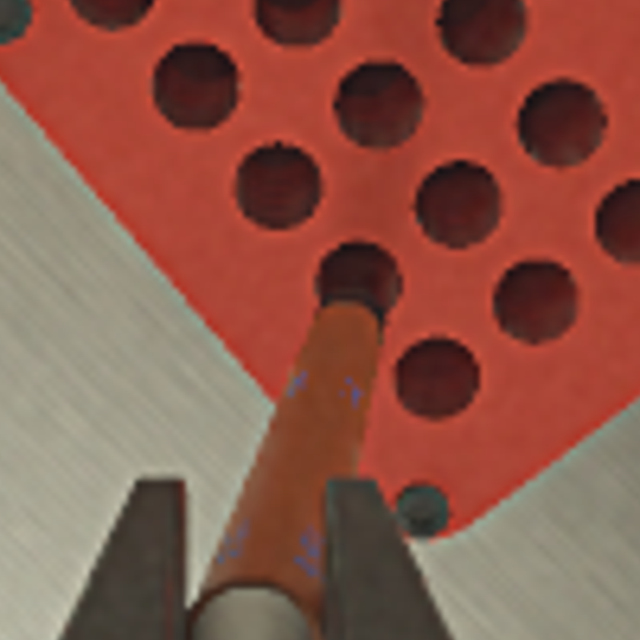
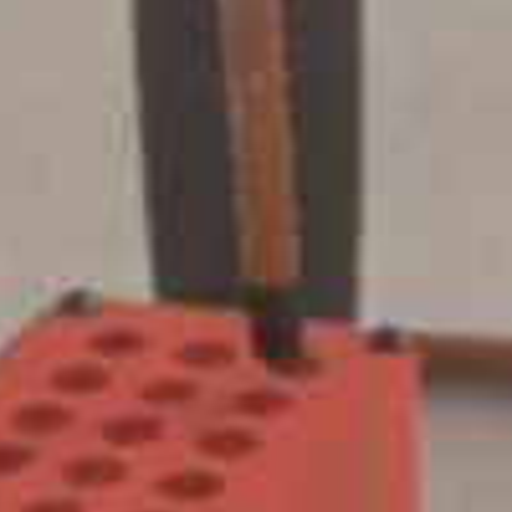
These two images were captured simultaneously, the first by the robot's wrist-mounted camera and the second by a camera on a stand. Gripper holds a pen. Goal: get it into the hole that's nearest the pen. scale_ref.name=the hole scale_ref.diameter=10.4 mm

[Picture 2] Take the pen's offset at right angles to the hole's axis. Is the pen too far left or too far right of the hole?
right
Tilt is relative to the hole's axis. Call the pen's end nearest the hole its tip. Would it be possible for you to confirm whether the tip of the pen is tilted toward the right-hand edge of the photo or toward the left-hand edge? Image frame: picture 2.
It is tilted toward the right-hand edge.
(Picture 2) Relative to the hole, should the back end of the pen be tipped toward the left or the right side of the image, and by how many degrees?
Toward the right side, 2 degrees
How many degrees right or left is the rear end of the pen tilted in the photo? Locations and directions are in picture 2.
2° left.
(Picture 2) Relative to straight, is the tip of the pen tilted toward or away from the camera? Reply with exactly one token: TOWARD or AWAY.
AWAY
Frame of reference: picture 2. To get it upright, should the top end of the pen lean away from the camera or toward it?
away
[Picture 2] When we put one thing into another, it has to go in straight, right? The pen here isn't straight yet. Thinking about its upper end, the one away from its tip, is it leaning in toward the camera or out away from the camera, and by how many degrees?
In toward the camera, 7 degrees.
